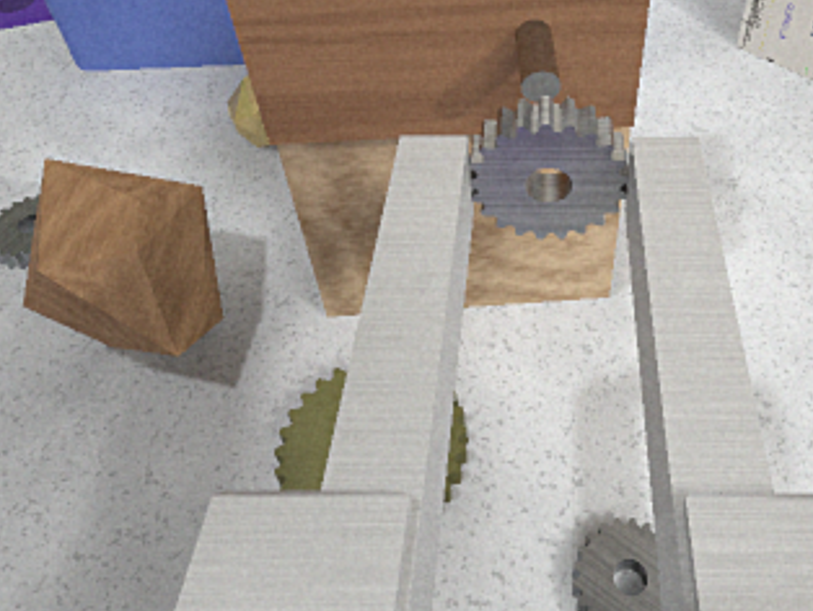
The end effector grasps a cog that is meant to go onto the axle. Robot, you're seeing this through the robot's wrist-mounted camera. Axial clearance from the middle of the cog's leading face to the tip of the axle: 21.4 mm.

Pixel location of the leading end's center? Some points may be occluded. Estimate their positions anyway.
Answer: (548, 157)
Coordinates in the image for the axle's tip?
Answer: (541, 87)
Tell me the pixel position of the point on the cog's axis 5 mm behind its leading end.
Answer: (548, 175)
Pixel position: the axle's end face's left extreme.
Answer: (521, 90)
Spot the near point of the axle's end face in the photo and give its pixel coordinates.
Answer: (538, 71)
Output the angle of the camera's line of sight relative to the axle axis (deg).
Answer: 40
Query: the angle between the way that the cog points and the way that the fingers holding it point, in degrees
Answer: 0
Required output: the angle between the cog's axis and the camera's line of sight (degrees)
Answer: 43
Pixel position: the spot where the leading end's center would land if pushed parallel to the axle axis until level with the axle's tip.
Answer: (538, 84)
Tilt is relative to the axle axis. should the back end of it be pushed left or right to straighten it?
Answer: right
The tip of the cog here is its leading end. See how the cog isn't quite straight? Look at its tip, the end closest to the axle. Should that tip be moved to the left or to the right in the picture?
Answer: Left
